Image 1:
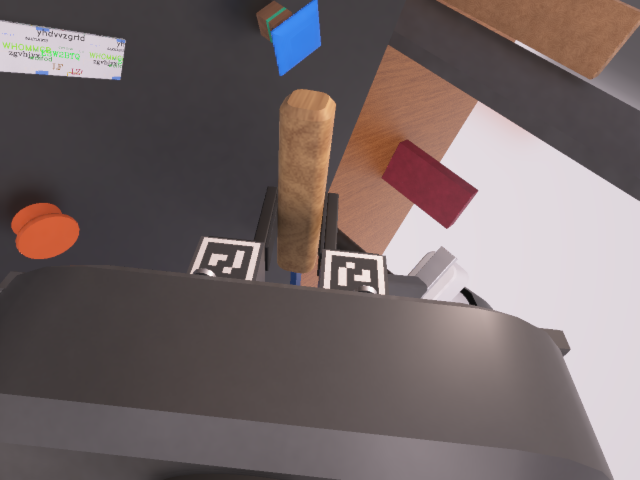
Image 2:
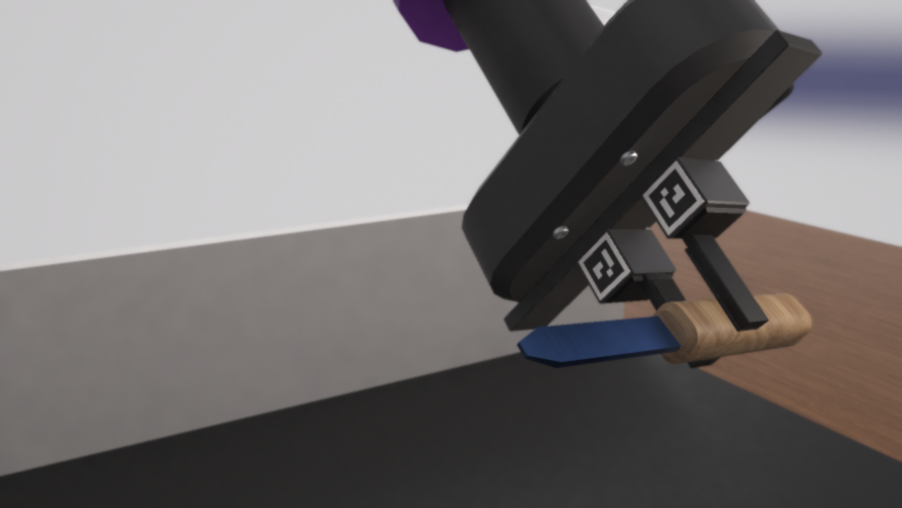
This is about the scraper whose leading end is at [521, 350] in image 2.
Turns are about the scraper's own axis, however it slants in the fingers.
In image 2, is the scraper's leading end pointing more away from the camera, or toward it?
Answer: toward
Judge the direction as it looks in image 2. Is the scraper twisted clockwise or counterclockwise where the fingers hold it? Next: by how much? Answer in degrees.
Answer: 8° counterclockwise
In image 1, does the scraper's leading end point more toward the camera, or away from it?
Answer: away
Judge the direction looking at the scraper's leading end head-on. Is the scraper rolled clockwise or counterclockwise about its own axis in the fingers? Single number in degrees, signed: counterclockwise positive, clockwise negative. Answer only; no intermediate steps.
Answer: 8
